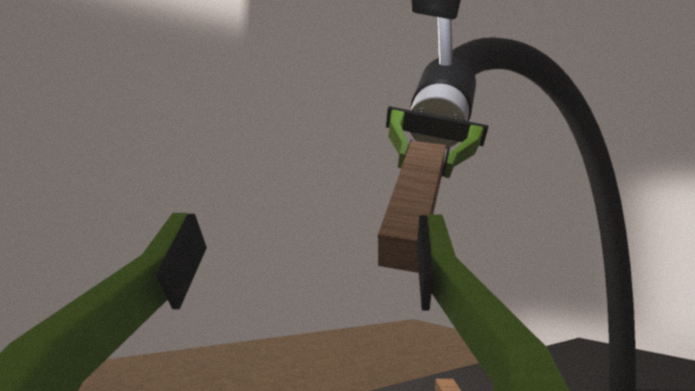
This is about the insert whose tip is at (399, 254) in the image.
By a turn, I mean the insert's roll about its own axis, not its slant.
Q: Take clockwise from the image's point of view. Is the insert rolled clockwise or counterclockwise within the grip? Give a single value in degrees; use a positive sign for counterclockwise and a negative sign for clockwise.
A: 5
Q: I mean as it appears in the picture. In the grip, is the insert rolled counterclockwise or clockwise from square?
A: counterclockwise
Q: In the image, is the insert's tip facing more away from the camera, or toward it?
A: toward
